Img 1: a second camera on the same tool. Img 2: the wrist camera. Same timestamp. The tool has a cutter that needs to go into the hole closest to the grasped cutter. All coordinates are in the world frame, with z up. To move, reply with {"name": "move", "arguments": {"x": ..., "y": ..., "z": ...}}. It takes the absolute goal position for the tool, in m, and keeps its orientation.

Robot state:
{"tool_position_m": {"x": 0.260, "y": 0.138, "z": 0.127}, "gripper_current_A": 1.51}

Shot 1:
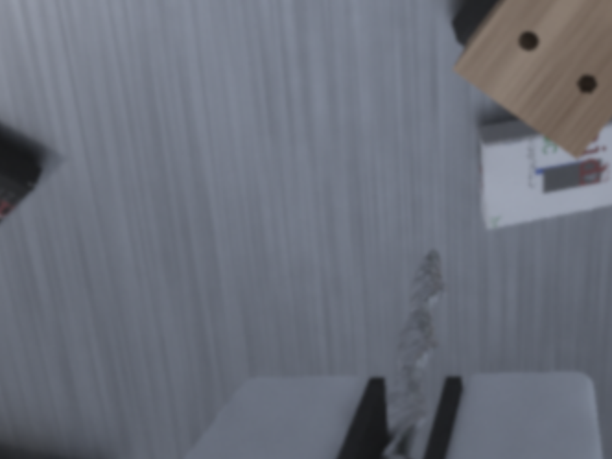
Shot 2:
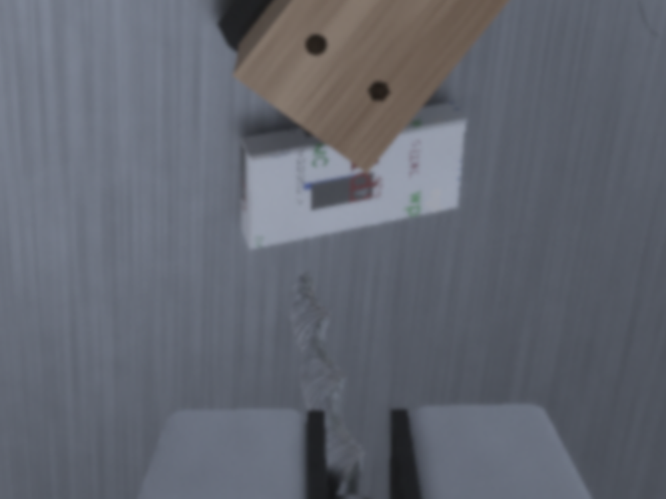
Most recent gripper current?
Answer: 1.51 A
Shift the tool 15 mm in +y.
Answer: {"name": "move", "arguments": {"x": 0.260, "y": 0.153, "z": 0.127}}
